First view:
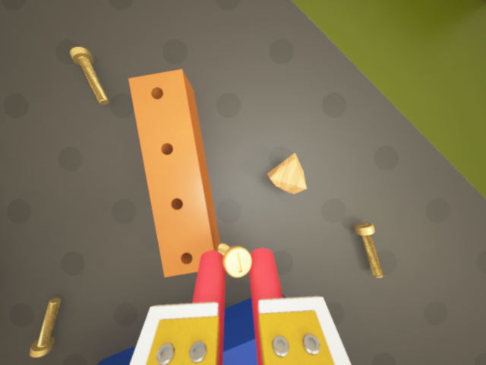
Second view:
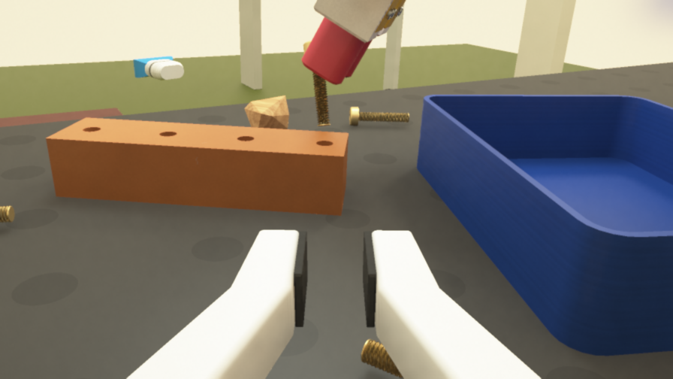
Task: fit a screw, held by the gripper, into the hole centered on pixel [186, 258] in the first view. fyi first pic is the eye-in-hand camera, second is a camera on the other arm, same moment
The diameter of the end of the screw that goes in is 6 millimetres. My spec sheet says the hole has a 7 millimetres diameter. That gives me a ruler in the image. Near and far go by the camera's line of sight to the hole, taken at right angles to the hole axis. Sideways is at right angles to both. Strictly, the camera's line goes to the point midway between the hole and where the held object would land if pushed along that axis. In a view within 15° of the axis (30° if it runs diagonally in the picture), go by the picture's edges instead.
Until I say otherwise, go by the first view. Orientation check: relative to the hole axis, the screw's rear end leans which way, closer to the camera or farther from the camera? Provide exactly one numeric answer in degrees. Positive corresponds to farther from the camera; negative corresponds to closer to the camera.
-18
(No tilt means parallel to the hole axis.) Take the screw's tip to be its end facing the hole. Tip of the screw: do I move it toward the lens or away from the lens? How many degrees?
Toward the lens, 18°
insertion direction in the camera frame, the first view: [0.00, -0.02, 1.00]
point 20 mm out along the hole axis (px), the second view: (326, 94)
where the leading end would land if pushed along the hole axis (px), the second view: (323, 127)
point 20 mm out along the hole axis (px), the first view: (174, 276)
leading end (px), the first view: (222, 248)
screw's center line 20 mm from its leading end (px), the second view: (319, 80)
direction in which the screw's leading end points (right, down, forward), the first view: [-0.28, 0.18, 0.94]
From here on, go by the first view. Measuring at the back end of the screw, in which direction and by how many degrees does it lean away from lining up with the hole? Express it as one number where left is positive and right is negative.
-9°
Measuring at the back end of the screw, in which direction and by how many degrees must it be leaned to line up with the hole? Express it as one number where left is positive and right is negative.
+9°
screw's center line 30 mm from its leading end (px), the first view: (235, 259)
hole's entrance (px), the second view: (324, 143)
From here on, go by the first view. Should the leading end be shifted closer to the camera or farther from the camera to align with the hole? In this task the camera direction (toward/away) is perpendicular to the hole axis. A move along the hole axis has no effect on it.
farther
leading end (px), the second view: (323, 125)
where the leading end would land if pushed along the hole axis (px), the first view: (222, 248)
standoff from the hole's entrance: 1.0 mm
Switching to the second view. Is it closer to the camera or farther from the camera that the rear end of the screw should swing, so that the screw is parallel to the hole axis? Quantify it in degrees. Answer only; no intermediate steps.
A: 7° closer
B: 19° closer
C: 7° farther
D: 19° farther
B
